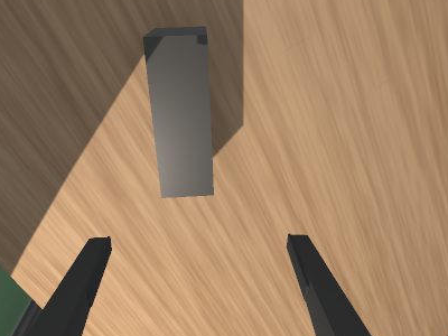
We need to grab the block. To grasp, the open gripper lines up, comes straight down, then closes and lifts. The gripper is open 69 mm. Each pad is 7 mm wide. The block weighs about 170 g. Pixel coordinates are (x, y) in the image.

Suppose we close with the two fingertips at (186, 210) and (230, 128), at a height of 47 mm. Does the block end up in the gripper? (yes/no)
no
